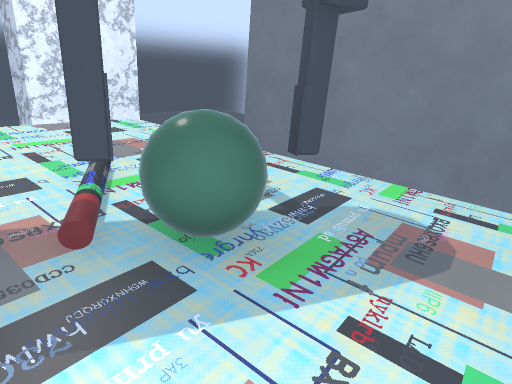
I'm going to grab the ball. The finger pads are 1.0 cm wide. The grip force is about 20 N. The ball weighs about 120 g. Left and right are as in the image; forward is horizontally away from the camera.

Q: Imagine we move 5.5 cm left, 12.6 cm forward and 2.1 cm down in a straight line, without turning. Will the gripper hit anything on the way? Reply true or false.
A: false
